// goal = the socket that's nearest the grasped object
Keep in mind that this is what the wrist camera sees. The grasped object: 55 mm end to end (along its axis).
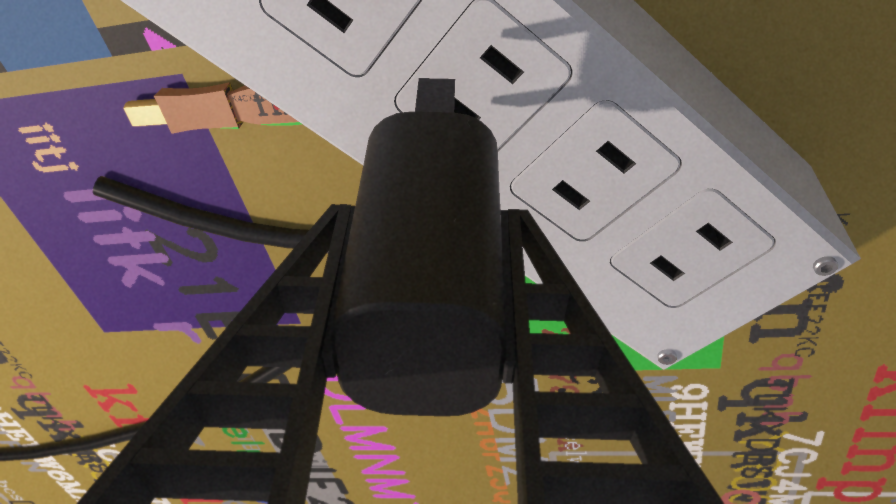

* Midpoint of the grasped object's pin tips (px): (436, 112)
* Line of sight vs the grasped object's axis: 32.8 degrees
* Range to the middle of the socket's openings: 12.9 cm
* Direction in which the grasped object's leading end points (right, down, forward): [0.03, -0.70, 0.71]
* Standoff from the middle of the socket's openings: 10.7 mm
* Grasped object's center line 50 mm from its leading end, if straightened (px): (383, 313)
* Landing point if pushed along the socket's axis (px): (444, 85)
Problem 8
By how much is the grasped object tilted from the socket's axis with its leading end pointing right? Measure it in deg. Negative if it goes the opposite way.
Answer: -5.8
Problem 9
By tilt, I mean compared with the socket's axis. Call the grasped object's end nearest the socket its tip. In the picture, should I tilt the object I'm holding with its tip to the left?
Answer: No
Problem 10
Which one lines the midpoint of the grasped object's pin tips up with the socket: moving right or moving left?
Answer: Right
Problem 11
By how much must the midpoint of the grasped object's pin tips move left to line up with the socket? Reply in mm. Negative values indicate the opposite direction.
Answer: -6.9
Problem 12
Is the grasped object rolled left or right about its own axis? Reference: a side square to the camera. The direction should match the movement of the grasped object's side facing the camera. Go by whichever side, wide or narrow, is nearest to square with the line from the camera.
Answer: Left
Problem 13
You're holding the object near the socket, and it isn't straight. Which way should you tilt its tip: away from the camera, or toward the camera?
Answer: away
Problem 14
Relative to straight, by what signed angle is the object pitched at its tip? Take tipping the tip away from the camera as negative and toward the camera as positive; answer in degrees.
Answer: +2.7°
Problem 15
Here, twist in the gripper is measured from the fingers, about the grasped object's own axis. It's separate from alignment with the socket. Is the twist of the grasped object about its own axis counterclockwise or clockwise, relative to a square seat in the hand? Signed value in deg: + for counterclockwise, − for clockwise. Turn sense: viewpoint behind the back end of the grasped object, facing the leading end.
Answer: 0.0
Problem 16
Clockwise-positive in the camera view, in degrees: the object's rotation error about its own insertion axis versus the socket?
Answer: -36.5°
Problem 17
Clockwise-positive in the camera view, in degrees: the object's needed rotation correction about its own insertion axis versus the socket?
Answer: 36.5°
